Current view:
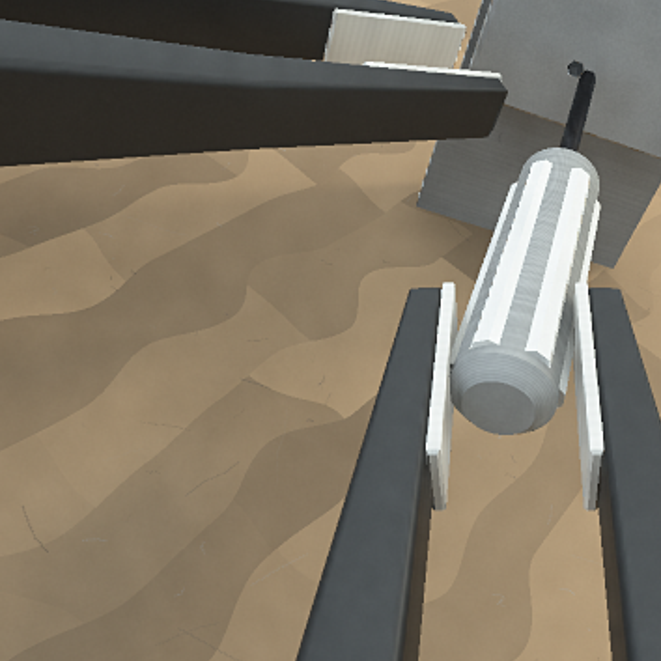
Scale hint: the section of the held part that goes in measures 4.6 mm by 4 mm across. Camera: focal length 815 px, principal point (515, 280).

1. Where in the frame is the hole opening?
(575, 69)
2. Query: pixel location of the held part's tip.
(588, 77)
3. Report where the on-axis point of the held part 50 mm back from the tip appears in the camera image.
(564, 165)
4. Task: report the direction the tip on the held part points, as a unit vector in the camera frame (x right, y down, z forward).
[0.18, -0.60, 0.78]
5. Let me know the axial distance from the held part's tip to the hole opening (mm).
2 mm
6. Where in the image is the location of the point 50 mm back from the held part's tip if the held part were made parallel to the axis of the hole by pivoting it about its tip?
(590, 174)
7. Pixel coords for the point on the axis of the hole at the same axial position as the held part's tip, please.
(575, 73)
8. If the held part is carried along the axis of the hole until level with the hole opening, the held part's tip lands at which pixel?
(588, 73)
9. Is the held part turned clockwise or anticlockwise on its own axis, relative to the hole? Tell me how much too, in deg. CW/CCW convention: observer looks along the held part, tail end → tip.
Unclear from this view: somewhere between 17 degrees clockwise and 12 degrees anticlockwise. A closer look or another angle would help.
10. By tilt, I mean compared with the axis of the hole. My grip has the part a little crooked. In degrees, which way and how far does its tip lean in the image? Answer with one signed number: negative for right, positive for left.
-7°
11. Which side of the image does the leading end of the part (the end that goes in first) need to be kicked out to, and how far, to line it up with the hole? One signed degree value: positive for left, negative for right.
7°
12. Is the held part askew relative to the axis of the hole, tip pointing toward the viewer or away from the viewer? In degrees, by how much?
Away, 3 degrees
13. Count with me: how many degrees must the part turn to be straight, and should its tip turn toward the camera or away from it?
3 degrees, toward the camera.
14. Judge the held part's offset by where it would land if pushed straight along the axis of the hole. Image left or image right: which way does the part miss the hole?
Image right
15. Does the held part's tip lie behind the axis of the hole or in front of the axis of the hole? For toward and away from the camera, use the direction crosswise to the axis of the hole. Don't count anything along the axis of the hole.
Behind
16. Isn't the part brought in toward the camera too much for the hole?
No
